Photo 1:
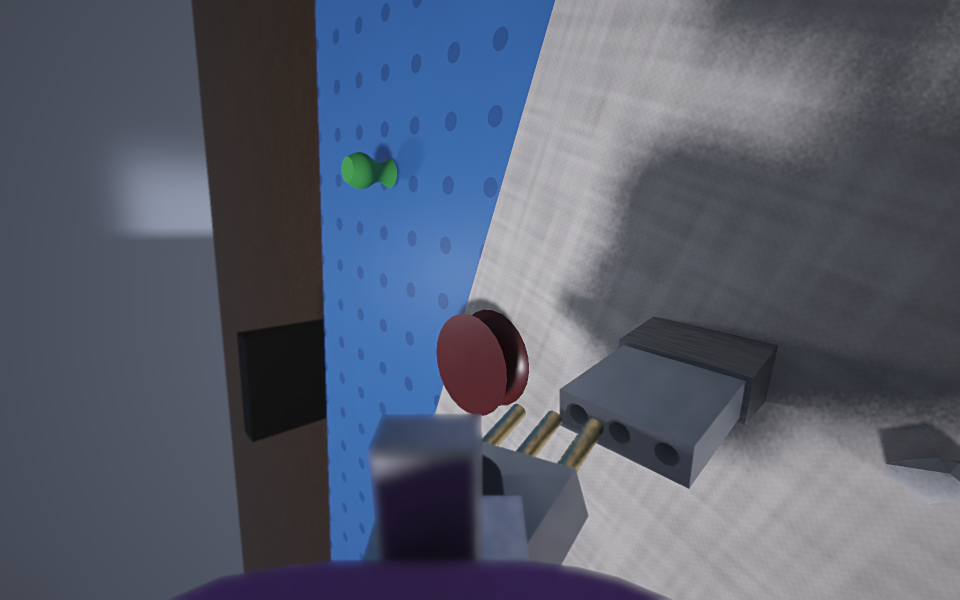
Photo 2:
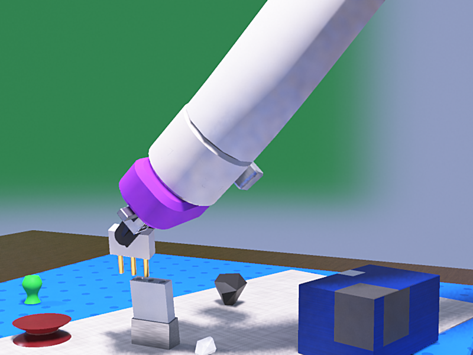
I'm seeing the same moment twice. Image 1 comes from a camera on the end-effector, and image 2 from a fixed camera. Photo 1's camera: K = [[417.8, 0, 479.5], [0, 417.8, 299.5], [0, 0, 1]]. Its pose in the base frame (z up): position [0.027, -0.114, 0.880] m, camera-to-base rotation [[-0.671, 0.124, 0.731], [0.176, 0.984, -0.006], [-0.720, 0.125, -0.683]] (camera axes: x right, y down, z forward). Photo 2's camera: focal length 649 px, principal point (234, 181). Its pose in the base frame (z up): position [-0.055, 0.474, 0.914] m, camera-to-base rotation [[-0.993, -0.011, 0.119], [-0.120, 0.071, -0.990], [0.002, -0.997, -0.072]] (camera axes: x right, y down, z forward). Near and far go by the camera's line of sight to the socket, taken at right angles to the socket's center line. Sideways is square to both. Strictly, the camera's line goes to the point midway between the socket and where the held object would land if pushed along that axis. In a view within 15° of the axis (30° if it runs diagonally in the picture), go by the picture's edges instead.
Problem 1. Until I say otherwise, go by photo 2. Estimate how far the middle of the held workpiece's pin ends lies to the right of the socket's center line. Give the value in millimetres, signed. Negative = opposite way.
-14

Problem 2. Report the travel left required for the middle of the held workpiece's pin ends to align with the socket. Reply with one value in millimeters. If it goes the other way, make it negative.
-14

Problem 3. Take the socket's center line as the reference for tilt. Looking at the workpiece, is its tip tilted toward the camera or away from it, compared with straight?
away

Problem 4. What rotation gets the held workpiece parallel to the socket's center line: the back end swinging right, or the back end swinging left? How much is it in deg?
2° left

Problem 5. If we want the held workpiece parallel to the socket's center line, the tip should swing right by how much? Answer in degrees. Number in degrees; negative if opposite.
2

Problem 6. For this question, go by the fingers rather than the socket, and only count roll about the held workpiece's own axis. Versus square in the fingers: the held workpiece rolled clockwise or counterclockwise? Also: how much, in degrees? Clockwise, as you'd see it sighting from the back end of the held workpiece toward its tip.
11° counterclockwise

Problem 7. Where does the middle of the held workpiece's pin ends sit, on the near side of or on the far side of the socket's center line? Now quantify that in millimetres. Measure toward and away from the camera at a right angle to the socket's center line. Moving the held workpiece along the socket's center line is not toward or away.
9 mm to the far side

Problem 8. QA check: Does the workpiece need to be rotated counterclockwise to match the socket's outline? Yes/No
No
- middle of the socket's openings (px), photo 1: (617, 434)
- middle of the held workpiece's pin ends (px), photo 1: (554, 417)
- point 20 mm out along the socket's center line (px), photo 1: (572, 477)
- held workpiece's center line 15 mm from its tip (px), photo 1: (525, 453)
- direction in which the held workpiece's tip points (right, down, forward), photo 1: [0.60, -0.41, 0.68]
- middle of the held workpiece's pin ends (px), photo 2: (133, 274)
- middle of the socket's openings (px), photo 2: (150, 280)
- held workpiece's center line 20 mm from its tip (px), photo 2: (132, 254)
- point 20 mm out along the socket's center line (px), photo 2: (148, 258)
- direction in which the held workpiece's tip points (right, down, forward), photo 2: [0.00, 0.93, 0.38]
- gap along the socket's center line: 4 mm
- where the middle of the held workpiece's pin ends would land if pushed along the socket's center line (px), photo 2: (134, 278)
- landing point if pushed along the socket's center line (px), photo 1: (563, 411)
